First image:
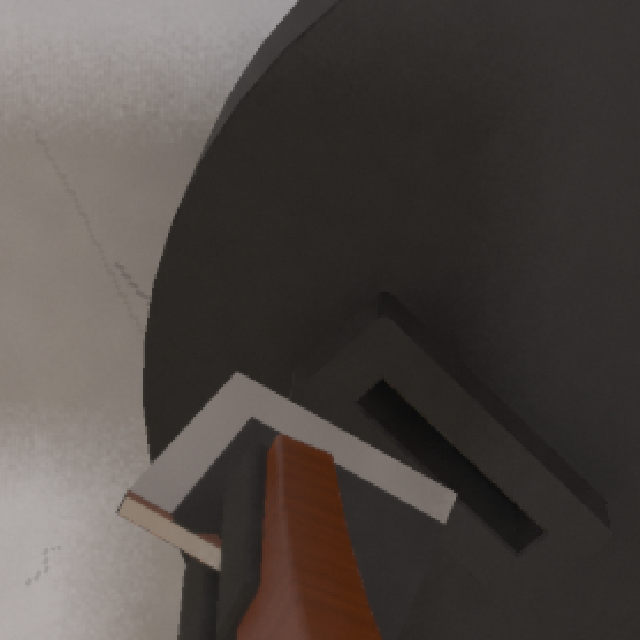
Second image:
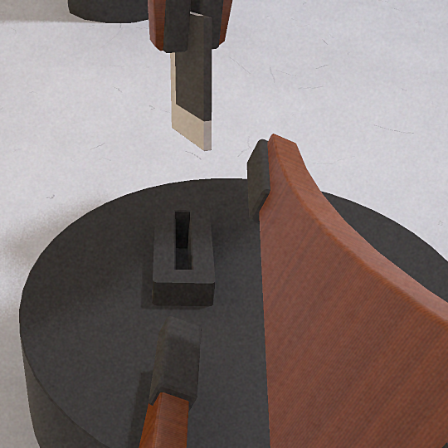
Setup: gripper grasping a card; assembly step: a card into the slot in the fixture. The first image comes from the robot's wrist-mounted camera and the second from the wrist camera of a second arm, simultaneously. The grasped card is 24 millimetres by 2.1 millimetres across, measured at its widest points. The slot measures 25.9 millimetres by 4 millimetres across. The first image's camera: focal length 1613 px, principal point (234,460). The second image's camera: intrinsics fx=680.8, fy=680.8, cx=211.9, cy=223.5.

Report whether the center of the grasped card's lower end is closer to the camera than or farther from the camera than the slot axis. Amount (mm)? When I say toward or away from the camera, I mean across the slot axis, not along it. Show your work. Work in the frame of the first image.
The first image: leading end at (342,440), slot at (451,469)
The second image: leading end at (190,138), slot at (183,237)
Let g be the gap along the axis, d the offset away from the first image's camera, and s the offset to the right in the first image
s ≈ -11.2 mm
In the first image it looks -3.1 mm out along the axis: 0.46 g + 0.89 d + 0.06 s = -3.1
In the second image it looks 26.2 mm out along the axis: 0.82 g - 0.42 d - 0.39 s = 26.2
Solving: g = 19.9 mm, d = -13.0 mm
So: 13.0 mm closer

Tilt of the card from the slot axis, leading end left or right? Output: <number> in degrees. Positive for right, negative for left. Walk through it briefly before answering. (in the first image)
Leading end at (342,440)
10 mm back along its center line: (318,477)
If it were straight, that would be at (337,489)
The difference has a component of 19.2 px left
At about 11.1 px/mm, that's 19.2 / 11.1 = 1.7 mm
Its back end leans asin(1.7 / 10) = 10° that way, so its leading end points right
So: 10

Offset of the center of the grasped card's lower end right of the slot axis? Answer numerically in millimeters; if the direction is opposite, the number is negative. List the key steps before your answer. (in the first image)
Leading end at (342,440), slot at (451,469)
Gap along the axis ≈ 19.9 mm
Pushed straight in, it lands at (350,357)
Its miss has a component of 104.5 px left
Scale that way ≈ 9.3 px/mm
Offset = 104.5 / 9.3 = 11.2 mm
So: -11.2

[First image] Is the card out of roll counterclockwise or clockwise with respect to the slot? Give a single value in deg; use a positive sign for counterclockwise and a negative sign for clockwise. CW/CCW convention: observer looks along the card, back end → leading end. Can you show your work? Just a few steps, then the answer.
Across its leading end, its midline runs from (233,379) to (452,501)
Matched to the slot, that would run from (256,348) to (426,531)
So it's rolled about 19° counterclockwise
So: 19

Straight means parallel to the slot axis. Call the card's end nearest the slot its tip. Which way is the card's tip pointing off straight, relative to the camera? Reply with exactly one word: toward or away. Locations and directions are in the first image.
away

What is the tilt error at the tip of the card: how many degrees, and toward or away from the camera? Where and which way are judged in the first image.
6° away from the camera
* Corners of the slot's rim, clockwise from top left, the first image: (355,403), (382,379), (545,533), (518,554)
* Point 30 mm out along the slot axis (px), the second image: (188,133)
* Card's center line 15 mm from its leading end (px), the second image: (190,81)
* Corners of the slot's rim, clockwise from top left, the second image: (175,210), (189,210), (192,268), (175,268)
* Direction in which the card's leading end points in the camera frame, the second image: [0.00, 0.92, 0.39]
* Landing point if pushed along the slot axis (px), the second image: (187,202)
